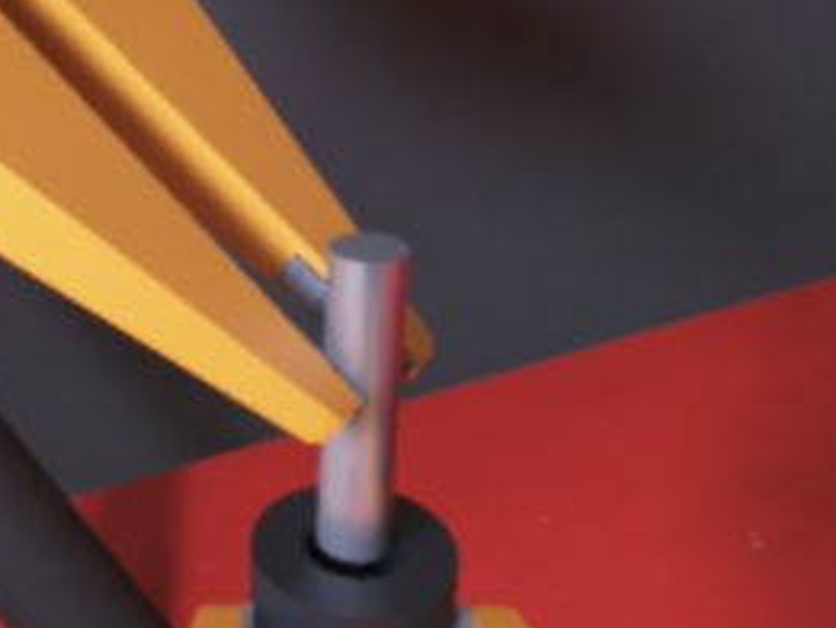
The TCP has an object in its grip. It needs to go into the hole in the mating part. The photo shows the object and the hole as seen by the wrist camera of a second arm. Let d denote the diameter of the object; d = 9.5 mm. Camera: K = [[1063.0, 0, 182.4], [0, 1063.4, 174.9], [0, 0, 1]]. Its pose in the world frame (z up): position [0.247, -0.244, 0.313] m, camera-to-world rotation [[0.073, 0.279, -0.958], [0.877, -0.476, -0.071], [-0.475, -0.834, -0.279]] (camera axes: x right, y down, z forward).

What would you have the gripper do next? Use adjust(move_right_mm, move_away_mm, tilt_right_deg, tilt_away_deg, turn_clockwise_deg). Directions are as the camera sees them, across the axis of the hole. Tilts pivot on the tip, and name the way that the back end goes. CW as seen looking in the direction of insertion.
adjust(0.0, 0.0, 0, 0, 0)
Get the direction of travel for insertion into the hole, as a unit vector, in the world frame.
[-0.05, -0.46, -0.88]
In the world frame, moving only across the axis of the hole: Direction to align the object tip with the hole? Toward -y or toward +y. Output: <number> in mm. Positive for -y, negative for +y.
0
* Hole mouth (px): (353, 544)
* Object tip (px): (353, 537)
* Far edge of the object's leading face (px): (355, 515)
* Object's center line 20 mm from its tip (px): (360, 401)
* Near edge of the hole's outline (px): (352, 575)
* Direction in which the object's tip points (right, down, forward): [0.01, 0.95, 0.32]
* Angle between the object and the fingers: 62.1°
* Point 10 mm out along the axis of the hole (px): (356, 478)
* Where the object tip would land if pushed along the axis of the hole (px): (353, 544)
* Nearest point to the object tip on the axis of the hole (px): (353, 537)
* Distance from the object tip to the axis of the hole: 0 mm
